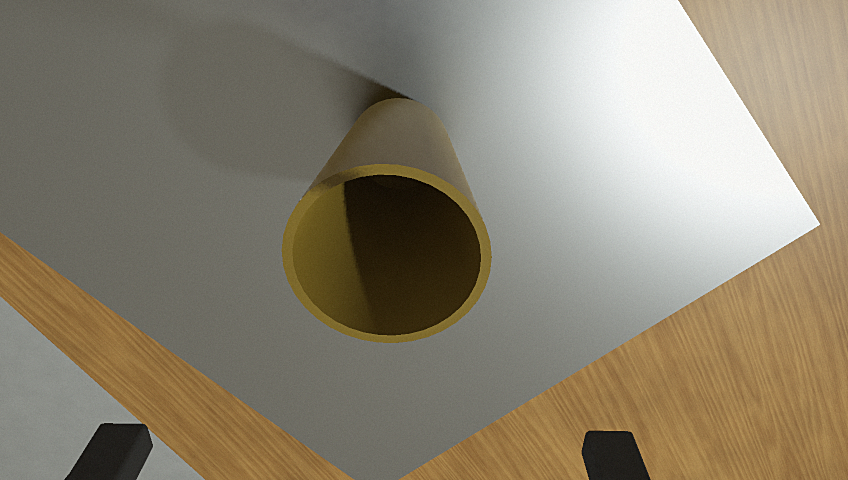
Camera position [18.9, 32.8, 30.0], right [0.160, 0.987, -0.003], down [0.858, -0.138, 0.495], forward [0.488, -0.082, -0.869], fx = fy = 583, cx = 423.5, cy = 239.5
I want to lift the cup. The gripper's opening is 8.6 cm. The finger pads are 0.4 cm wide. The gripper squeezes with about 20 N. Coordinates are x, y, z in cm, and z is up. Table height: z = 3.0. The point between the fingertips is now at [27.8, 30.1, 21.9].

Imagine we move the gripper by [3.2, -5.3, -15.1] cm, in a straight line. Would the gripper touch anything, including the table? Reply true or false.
true

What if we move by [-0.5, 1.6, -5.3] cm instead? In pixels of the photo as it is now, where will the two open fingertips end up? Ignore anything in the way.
[280, 261] and [597, 266]

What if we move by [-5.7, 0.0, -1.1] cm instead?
[45, 146] and [558, 155]
